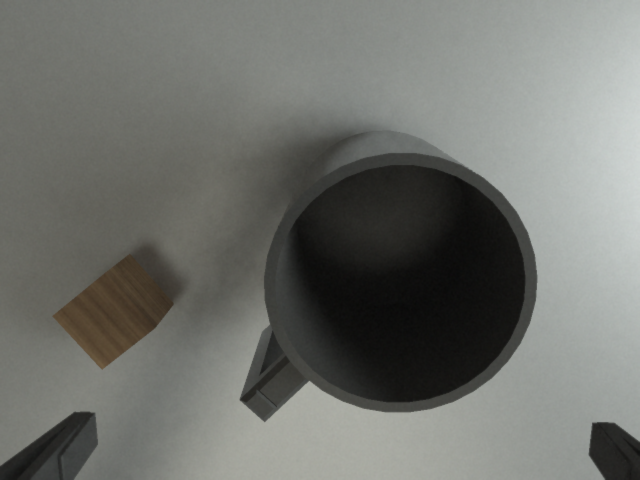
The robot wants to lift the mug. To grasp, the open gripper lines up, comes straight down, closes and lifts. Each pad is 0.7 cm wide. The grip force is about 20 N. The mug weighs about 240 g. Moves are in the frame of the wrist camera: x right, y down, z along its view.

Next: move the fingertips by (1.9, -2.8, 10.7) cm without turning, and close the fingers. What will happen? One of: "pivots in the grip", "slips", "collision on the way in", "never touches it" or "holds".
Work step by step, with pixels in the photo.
Open fingertips: (251, 266) and (516, 269)
Their height above the table: 5.5 cm
Way in: clear.
The fingers overlap it by 4.1 cm from their tips.
Width at the pads: 8.0 cm
Once gripped, the pads press on it head-on.
Weight: about 240 g
Center of mass: (376, 255), 0.7 cm horizontally from the middle of where it's gripped
The pads can hold that.
Answer: holds
